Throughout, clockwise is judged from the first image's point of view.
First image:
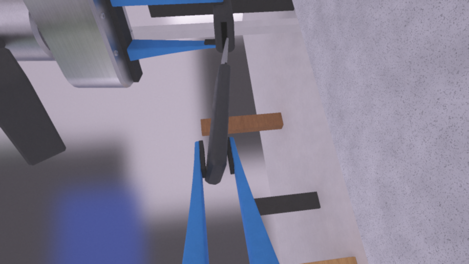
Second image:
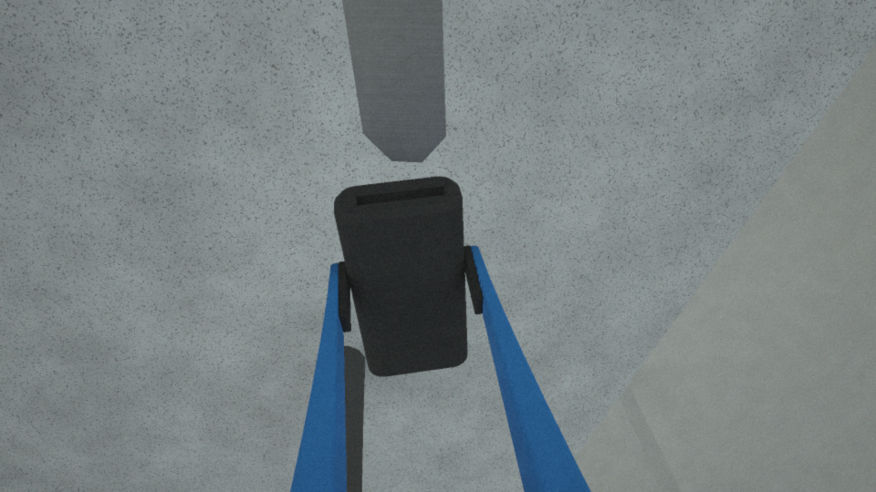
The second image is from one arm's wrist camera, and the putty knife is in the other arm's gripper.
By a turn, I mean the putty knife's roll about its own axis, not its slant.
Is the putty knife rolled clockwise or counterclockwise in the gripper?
clockwise
